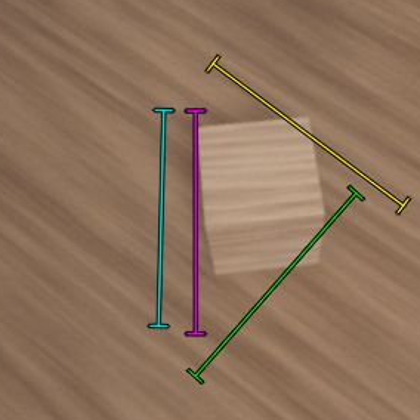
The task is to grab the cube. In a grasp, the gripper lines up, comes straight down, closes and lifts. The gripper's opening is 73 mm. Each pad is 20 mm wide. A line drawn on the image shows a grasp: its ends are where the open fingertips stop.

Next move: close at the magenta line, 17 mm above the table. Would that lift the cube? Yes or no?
Yes
